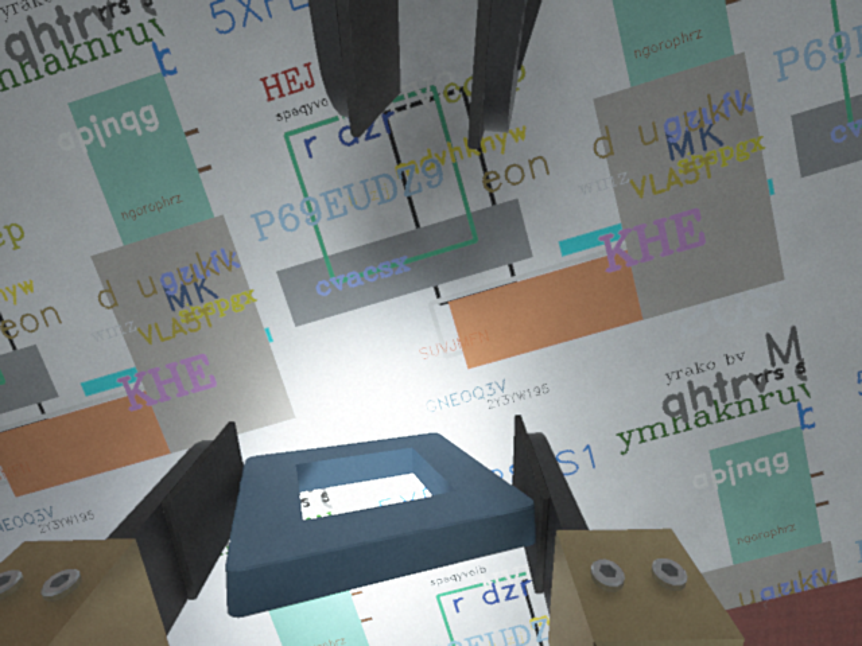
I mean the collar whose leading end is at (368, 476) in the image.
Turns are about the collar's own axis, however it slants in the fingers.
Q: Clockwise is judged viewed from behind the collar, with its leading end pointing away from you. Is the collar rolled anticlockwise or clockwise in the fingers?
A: Clockwise
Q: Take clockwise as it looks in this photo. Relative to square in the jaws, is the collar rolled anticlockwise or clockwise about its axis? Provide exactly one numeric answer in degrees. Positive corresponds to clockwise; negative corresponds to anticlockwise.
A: -21
